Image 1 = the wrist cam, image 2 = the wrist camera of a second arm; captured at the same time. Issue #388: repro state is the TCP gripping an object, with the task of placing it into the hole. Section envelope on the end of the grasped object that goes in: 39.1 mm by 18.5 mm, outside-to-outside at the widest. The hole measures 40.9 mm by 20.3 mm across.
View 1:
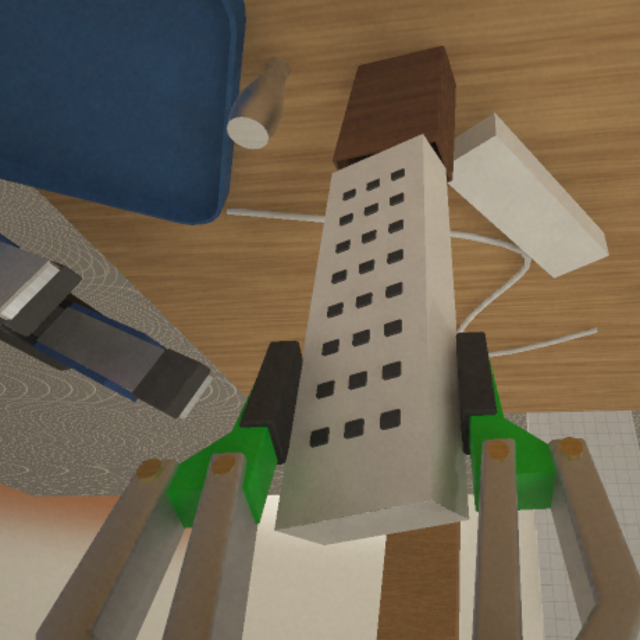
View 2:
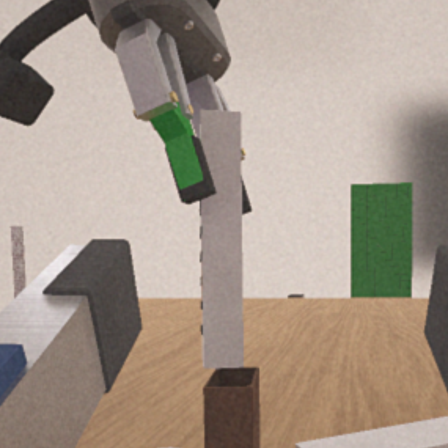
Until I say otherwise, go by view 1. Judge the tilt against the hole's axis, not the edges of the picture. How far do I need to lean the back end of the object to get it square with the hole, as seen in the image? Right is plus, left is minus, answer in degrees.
-4°
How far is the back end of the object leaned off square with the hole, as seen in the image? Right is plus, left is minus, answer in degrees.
4°
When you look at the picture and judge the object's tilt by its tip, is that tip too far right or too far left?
The tip is too far left.
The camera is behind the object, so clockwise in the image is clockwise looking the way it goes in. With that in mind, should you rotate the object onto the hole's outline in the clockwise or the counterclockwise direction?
Rotate it in the clockwise direction.
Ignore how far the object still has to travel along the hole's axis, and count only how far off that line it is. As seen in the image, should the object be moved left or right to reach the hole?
Right
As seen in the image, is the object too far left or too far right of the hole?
Too far left
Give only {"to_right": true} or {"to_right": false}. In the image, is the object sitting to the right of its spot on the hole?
{"to_right": false}
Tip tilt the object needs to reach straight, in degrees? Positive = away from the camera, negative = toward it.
-2°
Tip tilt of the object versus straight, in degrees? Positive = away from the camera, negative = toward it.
+2°
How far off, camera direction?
5.7 mm too close to the camera.
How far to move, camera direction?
5.7 mm away from the camera.
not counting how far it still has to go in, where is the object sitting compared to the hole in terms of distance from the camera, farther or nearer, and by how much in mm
nearer, 5.7 mm
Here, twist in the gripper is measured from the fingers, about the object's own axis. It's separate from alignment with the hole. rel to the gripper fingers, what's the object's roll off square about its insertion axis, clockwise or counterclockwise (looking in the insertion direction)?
counterclockwise
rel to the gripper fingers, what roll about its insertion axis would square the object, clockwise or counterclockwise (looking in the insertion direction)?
clockwise
